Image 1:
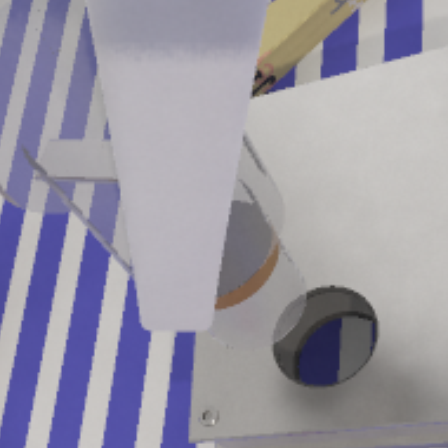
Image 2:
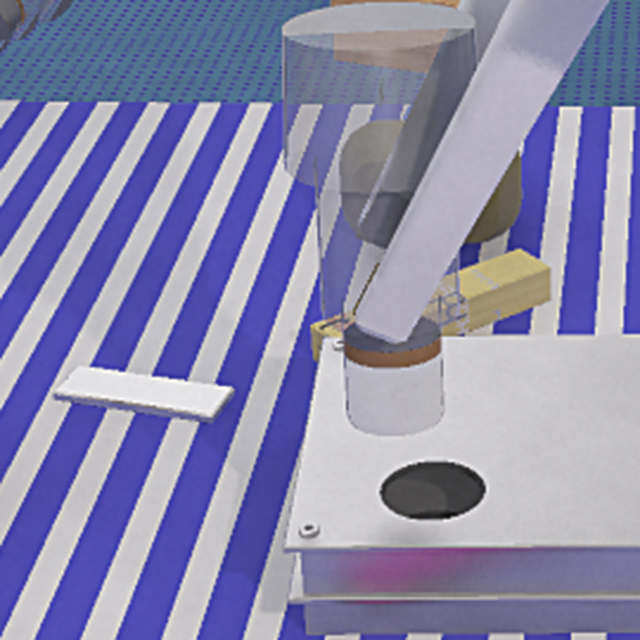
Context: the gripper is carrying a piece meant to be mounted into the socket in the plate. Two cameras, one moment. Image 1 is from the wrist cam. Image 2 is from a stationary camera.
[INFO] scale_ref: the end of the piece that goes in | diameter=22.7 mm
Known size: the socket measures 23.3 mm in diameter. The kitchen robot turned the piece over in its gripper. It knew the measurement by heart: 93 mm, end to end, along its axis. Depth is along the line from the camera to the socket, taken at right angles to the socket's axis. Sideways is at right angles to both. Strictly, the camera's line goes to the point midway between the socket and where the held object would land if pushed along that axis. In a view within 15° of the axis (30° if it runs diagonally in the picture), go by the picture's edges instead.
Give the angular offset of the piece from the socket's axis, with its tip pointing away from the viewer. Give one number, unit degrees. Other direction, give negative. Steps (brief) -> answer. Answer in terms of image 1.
If it were straight, the piece would be seen about 34° from end-on
It's seen about 40° from end-on
Its upper end leans 40 - 34 = 6° away from the viewer, so its tip points toward the viewer
=> -6
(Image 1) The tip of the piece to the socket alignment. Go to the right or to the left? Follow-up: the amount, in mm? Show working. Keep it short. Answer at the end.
Tip at (257,305), socket at (323,335)
Gap along the axis ≈ 21.0 mm
Pushed straight in, it lands at (291,343)
Its miss has a component of 29.2 px to the left
Scale that way ≈ 4.4 px/mm
Offset = 29.2 / 4.4 = 6.6 mm
=> Right, 6.6 mm
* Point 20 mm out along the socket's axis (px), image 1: (293,298)
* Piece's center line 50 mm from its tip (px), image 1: (144,149)
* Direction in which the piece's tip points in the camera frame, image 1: [0.43, 0.47, 0.77]
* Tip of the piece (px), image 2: (395,416)
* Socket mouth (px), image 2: (432,490)
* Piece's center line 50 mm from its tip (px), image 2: (386,213)
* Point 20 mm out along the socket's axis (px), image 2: (429,417)
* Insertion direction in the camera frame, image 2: [0.03, 0.90, 0.43]
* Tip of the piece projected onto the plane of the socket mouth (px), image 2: (399,492)
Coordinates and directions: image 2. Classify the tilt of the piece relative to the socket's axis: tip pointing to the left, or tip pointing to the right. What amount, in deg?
0 degrees
